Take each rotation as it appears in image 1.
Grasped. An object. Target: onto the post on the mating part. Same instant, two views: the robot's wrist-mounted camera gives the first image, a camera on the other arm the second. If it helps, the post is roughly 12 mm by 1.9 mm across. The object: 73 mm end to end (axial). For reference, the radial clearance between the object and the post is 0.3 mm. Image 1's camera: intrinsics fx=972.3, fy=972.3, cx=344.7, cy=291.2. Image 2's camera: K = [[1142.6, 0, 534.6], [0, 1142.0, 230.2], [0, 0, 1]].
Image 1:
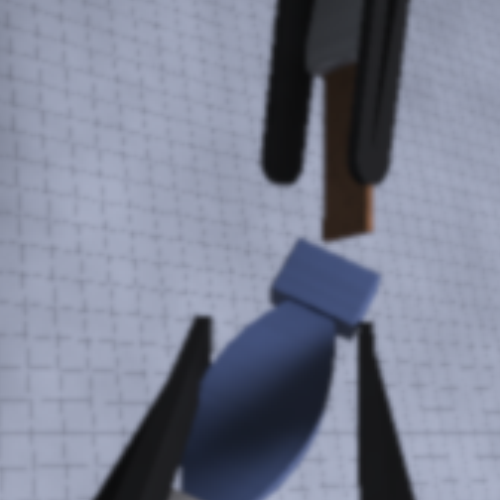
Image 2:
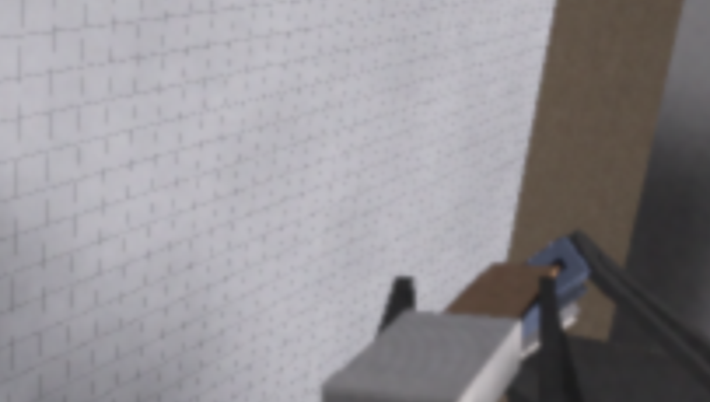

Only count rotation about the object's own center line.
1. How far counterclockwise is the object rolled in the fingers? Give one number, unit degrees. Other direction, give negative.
-3
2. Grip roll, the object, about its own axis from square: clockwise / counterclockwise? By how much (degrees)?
clockwise, 3°
